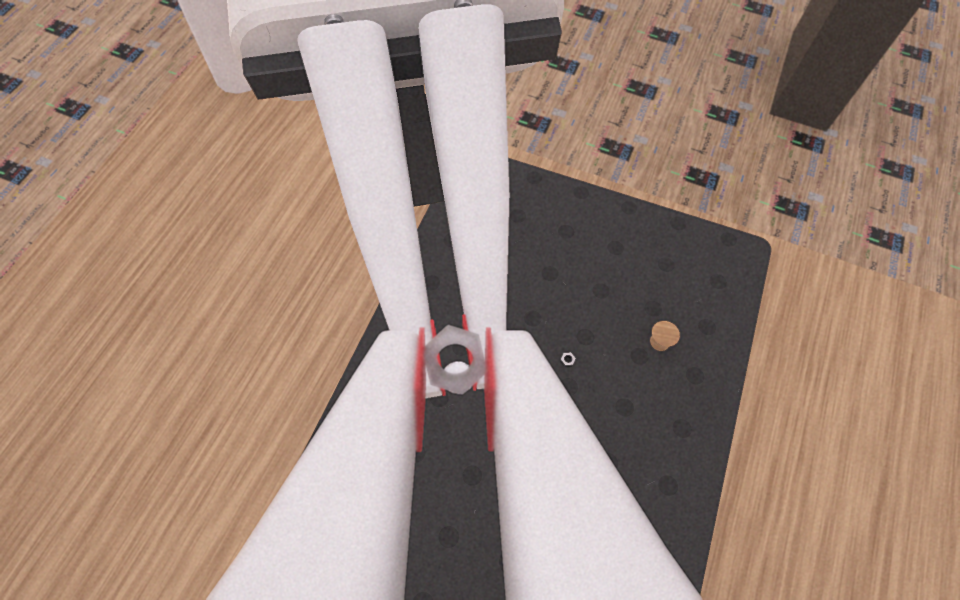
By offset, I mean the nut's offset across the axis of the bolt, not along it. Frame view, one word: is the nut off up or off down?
up
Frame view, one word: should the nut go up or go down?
down
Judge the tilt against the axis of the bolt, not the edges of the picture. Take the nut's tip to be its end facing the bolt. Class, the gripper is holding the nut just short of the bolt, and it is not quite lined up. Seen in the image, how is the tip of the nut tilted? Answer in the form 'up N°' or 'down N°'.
up 15°
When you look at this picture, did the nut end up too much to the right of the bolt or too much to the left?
left
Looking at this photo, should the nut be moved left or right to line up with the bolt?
It should be moved right.
